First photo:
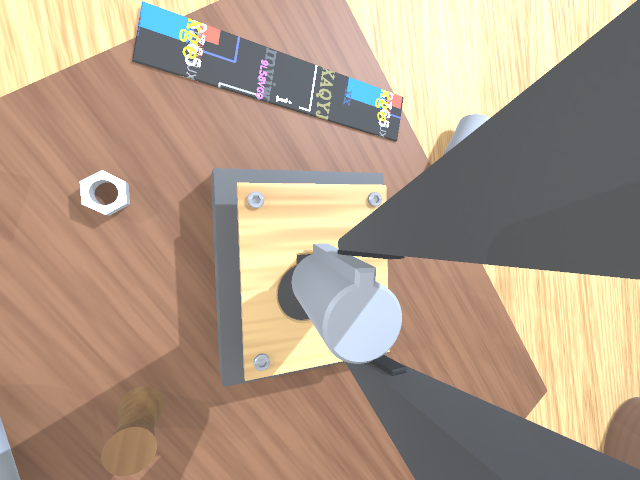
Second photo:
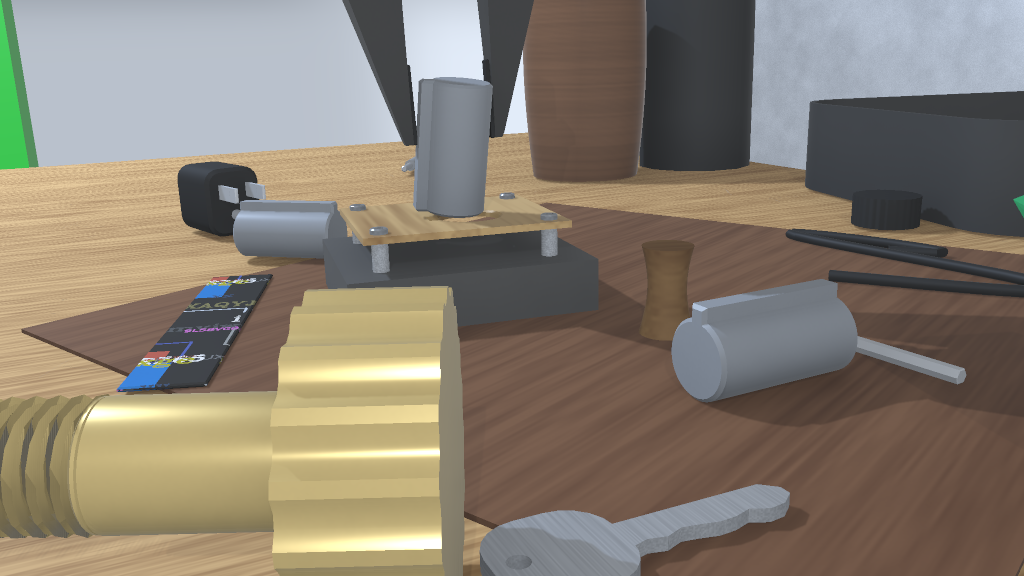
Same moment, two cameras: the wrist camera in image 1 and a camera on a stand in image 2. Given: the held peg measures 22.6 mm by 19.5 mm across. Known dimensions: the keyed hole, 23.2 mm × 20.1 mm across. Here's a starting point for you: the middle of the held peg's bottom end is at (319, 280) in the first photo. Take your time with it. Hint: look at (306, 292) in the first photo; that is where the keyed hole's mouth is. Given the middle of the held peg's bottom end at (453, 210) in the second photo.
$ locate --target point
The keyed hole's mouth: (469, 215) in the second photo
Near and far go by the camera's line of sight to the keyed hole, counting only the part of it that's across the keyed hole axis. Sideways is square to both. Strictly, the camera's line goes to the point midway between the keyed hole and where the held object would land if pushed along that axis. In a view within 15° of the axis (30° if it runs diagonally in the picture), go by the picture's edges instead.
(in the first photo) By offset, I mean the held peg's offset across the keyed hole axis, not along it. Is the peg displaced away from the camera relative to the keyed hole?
Yes
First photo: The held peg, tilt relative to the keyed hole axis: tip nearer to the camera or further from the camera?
further
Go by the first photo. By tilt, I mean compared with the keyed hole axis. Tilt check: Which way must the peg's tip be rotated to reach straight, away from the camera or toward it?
The tip must be rotated 3.5° toward the camera.
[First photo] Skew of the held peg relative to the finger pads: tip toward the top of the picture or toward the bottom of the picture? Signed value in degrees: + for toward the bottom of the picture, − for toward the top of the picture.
-6.8
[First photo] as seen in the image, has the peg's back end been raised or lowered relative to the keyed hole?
it's been lowered.
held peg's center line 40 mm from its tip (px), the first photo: (363, 322)
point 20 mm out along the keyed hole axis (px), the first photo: (329, 306)
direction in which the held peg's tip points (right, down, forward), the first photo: [-0.26, -0.12, 0.96]
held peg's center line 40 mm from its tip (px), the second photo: (461, 84)
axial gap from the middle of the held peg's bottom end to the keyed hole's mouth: 1.4 mm
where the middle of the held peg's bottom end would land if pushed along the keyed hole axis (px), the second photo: (453, 214)
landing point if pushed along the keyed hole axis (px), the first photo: (317, 279)
